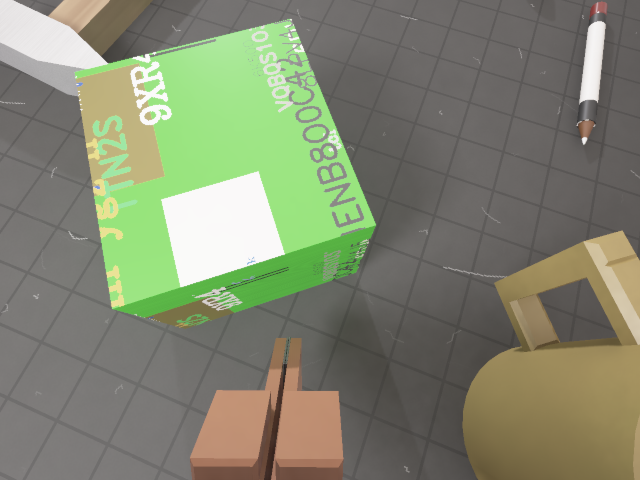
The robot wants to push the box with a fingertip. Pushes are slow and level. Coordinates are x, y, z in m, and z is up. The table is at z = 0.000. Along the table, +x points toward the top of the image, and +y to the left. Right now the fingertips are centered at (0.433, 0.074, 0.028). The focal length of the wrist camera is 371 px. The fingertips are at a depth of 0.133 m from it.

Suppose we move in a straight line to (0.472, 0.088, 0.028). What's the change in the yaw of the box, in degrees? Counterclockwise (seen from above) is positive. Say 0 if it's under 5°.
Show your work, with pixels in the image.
The push goes from (289, 362) to (255, 256).
In the image, it goes mostly up.
The center of mass is at (234, 185).
The push's line passes through the center of mass.
Pushing up, through the center of mass, slides it with almost no turn.
Answer: 0

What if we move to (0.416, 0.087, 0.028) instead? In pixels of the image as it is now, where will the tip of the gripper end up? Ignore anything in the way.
(248, 412)
